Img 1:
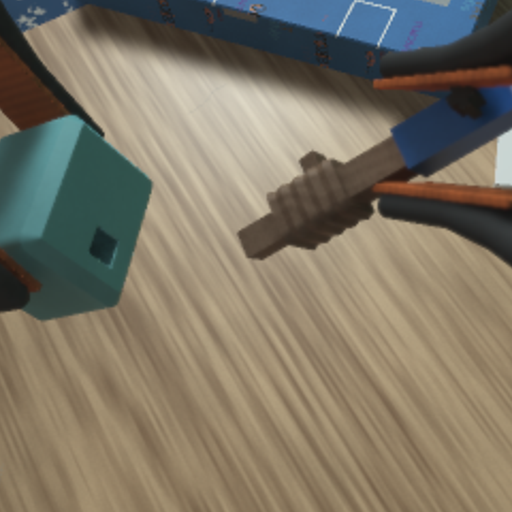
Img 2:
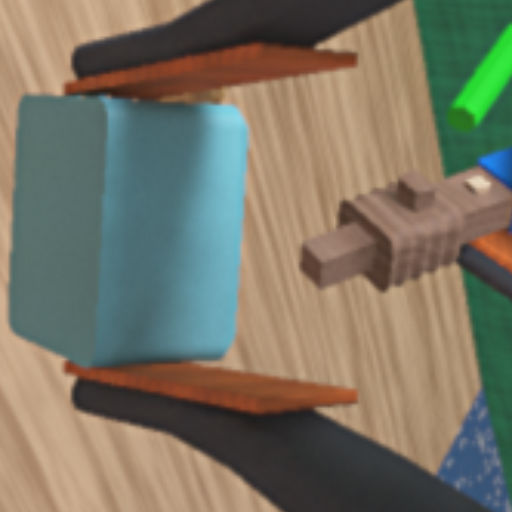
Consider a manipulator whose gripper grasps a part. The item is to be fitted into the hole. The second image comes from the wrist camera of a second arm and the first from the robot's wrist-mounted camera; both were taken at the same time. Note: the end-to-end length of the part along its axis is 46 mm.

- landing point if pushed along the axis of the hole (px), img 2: (147, 267)
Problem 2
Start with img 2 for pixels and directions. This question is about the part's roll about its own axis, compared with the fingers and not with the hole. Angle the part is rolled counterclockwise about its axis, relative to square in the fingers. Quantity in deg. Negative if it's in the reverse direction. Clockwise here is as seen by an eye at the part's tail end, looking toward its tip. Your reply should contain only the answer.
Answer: -13
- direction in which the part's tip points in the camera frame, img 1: [-0.84, 0.49, 0.22]
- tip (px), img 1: (249, 246)
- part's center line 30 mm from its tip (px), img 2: (503, 192)
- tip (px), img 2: (310, 266)
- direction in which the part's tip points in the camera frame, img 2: [-0.88, 0.30, -0.37]
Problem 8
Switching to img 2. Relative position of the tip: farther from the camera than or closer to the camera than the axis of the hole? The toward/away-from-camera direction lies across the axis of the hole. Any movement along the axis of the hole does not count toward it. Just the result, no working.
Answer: farther
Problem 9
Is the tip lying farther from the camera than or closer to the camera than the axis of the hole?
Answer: farther
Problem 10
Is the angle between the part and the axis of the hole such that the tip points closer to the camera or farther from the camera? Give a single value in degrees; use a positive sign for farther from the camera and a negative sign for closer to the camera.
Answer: +6
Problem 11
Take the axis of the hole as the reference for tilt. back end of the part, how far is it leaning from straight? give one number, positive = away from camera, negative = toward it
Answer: -6°
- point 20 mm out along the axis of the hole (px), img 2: (332, 271)
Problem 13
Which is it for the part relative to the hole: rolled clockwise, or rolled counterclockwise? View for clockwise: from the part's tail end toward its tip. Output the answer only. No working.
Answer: counterclockwise
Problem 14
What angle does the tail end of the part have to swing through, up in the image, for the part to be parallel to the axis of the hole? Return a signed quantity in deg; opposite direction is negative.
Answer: -18
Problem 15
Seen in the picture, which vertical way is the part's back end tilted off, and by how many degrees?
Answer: Up, 18°
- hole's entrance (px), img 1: (104, 246)
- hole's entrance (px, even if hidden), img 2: (180, 273)
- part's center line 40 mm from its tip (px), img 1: (477, 114)
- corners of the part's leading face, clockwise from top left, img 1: (236, 232), (251, 235), (261, 260), (246, 258)
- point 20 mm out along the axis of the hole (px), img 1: (207, 221)
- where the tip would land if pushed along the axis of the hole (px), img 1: (135, 272)
